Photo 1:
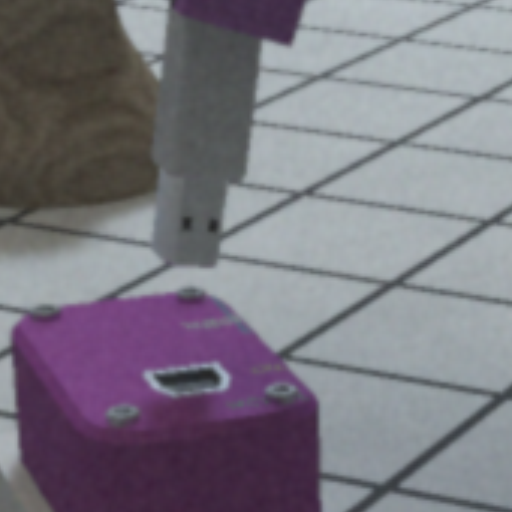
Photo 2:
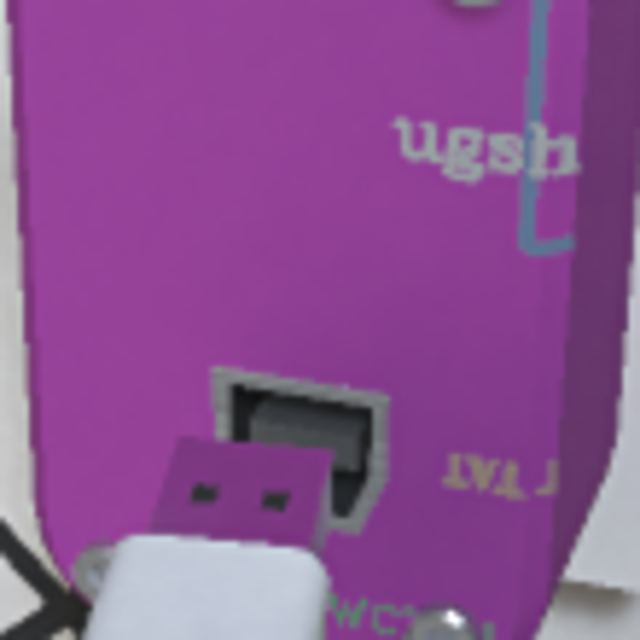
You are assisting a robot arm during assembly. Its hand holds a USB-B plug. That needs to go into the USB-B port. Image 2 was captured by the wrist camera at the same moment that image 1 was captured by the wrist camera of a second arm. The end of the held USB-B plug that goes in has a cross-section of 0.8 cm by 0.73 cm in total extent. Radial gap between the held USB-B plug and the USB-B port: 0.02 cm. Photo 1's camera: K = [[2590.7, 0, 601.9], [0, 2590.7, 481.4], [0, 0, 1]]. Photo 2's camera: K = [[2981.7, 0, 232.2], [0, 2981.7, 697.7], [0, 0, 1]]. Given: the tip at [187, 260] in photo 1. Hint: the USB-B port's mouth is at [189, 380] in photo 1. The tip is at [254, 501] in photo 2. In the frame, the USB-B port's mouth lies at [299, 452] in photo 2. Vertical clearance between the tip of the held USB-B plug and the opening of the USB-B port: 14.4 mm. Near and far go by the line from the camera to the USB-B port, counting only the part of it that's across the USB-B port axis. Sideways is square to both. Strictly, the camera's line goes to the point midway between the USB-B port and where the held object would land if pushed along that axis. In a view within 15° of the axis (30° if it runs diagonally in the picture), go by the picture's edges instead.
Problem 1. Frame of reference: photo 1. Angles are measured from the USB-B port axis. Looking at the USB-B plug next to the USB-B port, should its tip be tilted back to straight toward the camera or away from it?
Its tip should be tilted back away from the camera.
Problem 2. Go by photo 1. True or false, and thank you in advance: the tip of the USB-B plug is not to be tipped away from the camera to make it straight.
False
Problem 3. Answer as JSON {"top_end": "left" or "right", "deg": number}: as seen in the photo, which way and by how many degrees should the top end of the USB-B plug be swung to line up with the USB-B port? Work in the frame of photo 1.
{"top_end": "left", "deg": 9.0}
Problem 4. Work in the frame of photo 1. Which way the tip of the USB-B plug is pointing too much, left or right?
It points too much to the left.
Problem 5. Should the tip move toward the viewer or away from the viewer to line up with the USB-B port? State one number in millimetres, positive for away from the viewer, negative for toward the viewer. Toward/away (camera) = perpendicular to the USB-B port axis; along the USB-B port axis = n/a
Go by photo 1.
-6.4
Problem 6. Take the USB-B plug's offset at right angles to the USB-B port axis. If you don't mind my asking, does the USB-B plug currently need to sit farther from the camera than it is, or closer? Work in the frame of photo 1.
closer
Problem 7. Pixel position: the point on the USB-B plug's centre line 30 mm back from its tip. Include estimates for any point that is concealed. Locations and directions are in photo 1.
[214, 33]
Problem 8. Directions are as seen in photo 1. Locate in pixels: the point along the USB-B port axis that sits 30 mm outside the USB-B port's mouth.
[180, 159]
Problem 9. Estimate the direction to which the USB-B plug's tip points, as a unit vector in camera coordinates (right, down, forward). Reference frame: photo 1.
[-0.16, 0.94, 0.29]
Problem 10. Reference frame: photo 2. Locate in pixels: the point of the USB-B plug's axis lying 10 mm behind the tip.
[225, 605]
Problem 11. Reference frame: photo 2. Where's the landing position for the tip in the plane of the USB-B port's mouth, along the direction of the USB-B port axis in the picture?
[335, 365]
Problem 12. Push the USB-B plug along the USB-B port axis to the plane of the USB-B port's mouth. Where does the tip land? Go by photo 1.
[191, 363]
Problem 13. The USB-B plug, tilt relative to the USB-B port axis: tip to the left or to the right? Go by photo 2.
left
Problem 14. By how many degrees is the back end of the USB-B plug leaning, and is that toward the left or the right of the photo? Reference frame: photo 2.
8.0°, toward the right.
